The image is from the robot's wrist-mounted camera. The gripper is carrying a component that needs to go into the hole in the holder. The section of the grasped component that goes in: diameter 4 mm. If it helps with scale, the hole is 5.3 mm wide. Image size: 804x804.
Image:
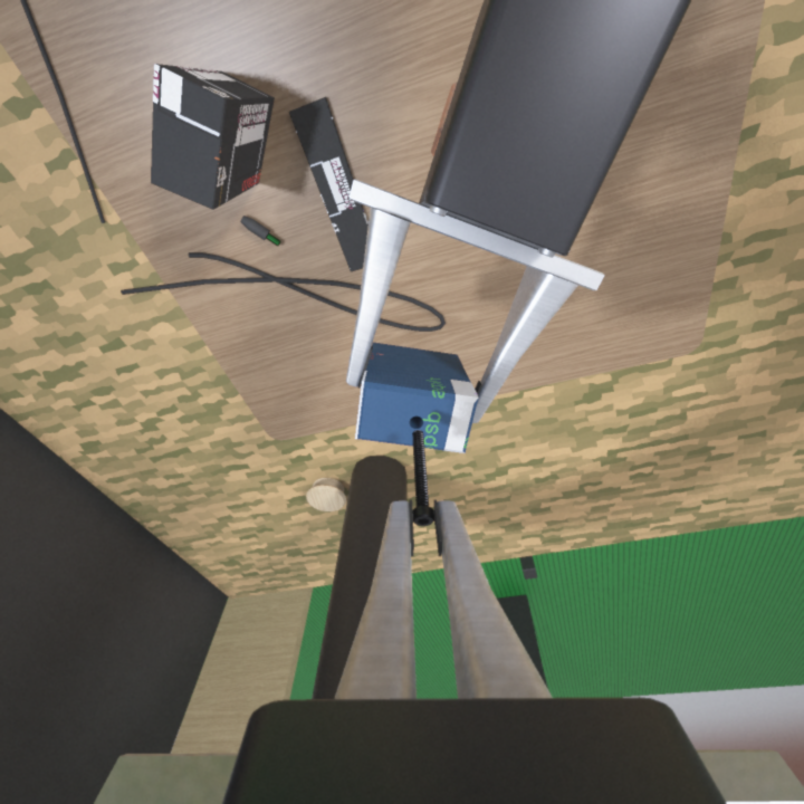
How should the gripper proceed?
Swing the component's rear end 21° toward the camera, pivoting on its leading end. Move the component 1.6 mm away from the camera. Then guide it straight in.
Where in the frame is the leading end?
(417,433)
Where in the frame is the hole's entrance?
(416,422)
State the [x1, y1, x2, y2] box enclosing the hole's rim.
[409, 416, 423, 429]
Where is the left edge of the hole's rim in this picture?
(409,423)
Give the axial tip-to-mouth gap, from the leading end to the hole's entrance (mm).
11.9 mm
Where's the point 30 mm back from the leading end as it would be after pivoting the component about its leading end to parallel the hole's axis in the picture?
(422,483)
